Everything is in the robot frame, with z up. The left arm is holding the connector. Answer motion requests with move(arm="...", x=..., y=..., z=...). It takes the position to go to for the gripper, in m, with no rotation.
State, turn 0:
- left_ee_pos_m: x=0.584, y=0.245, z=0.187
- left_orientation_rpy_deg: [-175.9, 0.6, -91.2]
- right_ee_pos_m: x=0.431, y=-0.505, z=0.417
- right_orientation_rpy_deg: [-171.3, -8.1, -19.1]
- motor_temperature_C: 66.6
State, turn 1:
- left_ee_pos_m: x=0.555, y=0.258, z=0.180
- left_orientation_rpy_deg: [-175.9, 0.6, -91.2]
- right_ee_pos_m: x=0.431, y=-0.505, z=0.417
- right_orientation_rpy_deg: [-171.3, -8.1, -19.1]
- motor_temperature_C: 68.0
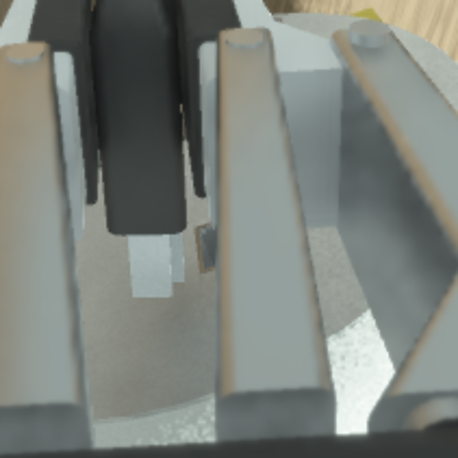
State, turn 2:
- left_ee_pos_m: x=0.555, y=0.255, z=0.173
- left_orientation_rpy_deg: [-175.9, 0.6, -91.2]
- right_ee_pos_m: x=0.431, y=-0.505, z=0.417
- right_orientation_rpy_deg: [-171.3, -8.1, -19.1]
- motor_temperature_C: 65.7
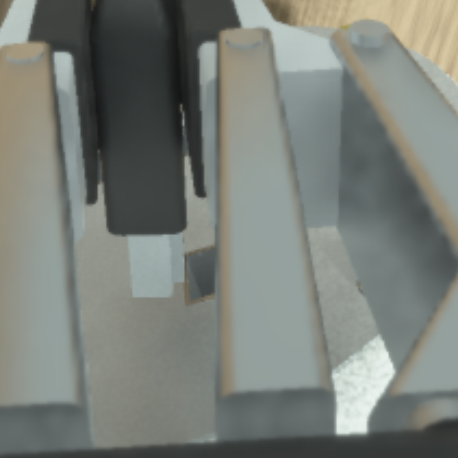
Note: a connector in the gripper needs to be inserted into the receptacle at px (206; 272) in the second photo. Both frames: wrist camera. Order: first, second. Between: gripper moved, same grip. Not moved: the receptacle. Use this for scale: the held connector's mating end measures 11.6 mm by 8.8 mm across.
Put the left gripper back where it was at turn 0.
move(arm="left", x=0.584, y=0.245, z=0.187)

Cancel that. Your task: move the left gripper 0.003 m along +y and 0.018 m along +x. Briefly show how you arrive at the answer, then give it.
Now at x=0.555, y=0.255, z=0.173
Move by x=0.018, y=0.003, z=0.000
x: 0.555 + 0.018 = 0.573
y: 0.255 + 0.003 = 0.258
z: 0.173 + 0.000 = 0.173
Final answer: move(arm="left", x=0.573, y=0.258, z=0.173)

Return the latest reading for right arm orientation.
[-171.3, -8.1, -19.1]
